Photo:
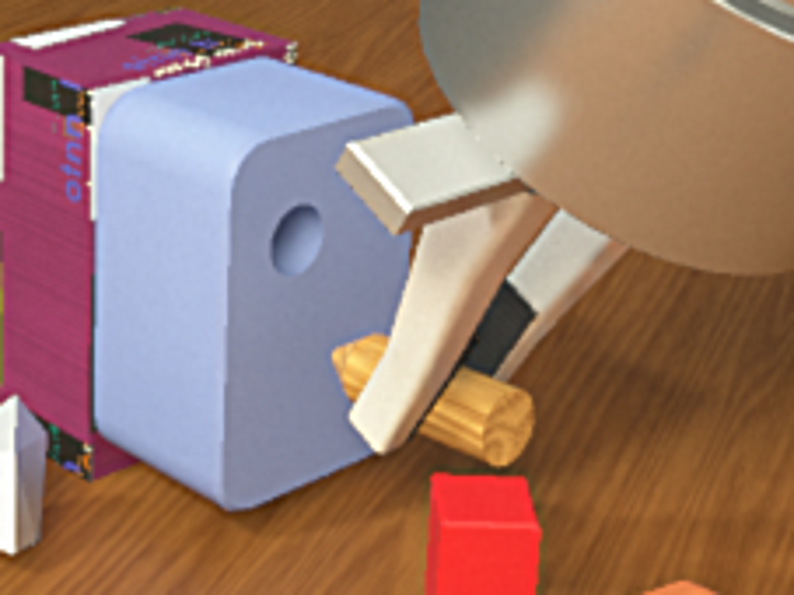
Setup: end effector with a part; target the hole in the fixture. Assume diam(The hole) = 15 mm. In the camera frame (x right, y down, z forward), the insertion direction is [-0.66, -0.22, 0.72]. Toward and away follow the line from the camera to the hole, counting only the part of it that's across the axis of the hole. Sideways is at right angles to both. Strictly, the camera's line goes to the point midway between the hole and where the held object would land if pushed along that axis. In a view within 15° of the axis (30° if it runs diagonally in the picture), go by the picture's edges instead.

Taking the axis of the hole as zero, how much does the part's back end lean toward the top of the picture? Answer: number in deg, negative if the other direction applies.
2

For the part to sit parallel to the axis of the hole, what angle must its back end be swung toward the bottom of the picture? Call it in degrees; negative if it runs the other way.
2

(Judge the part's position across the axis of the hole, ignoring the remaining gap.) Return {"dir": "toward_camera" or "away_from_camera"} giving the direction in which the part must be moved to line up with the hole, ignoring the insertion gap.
{"dir": "toward_camera"}

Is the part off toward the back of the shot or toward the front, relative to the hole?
Toward the back
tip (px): (337, 355)
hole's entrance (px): (297, 240)
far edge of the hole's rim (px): (318, 250)
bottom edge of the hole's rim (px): (282, 274)

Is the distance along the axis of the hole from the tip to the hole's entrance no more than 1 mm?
no
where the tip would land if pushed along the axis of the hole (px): (295, 336)
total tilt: 2 deg
